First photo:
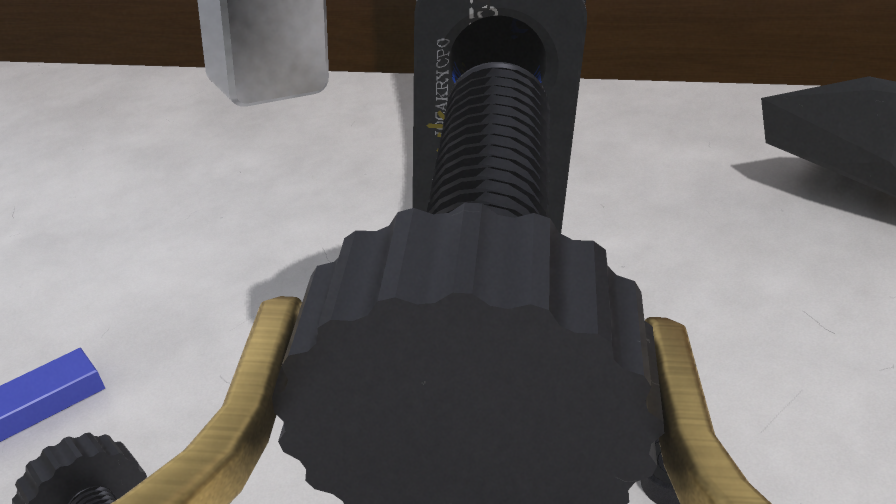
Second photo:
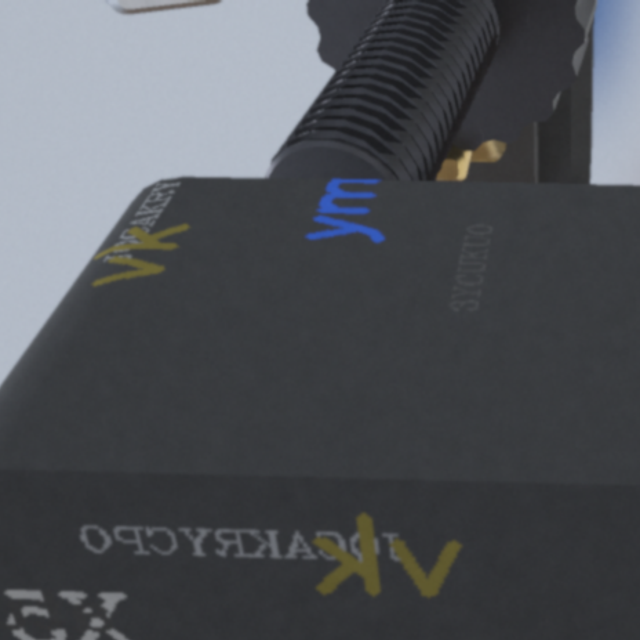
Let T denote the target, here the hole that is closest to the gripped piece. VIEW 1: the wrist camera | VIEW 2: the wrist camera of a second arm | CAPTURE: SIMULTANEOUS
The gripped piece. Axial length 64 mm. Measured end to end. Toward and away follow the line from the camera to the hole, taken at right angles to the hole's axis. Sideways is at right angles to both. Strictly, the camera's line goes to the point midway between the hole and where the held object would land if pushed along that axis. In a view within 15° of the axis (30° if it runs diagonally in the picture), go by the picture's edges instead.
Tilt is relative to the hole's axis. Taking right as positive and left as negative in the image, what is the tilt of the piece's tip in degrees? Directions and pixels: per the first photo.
3°
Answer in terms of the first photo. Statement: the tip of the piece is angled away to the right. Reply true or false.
true
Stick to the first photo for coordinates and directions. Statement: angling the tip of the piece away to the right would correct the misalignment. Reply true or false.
false
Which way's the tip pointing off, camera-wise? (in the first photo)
Toward the camera.
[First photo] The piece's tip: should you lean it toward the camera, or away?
away
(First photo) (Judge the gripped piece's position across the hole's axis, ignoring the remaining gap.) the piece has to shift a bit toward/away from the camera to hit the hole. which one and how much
away, 2.6 mm
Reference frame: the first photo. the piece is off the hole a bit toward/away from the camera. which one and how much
toward, 2.6 mm
